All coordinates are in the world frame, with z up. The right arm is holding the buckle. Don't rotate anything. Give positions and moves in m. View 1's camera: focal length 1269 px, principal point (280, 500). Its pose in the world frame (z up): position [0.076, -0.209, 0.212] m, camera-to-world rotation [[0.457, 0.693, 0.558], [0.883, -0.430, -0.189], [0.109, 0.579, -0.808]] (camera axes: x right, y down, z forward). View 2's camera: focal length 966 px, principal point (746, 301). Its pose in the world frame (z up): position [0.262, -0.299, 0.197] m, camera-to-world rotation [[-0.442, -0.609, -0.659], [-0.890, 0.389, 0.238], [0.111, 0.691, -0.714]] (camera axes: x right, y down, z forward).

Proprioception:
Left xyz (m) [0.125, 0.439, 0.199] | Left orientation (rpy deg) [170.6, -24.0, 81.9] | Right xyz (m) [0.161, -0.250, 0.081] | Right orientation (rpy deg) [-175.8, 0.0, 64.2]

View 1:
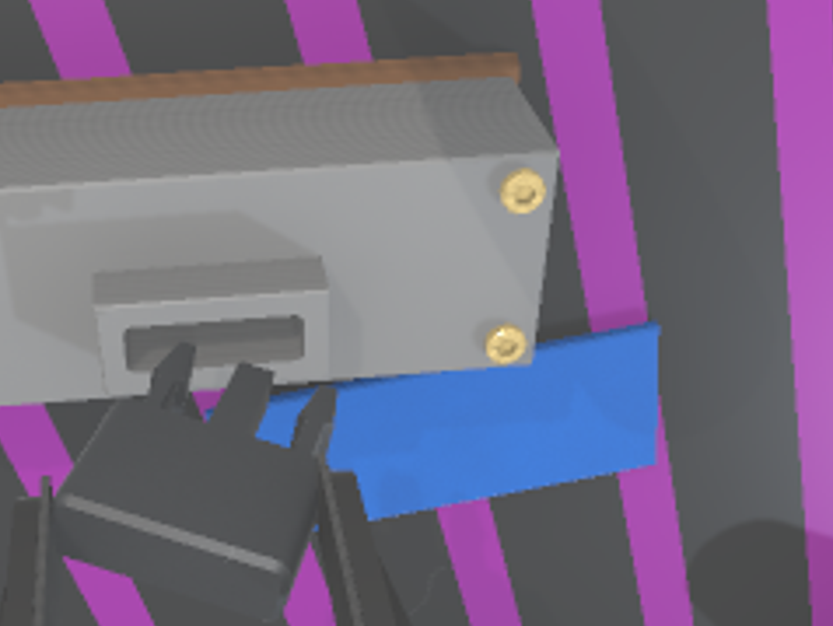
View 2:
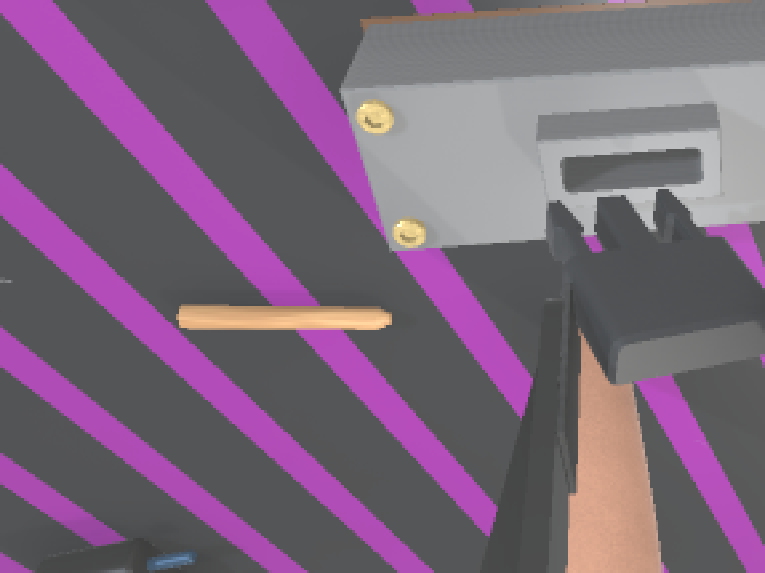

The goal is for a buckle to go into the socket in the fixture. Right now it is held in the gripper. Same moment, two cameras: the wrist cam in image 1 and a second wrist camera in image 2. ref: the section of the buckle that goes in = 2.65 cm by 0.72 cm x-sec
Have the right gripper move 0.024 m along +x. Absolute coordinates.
[0.185, -0.250, 0.081]

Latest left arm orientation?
[170.6, -24.0, 81.9]

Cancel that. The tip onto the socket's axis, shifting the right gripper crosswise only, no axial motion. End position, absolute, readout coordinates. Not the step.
[0.160, -0.255, 0.081]
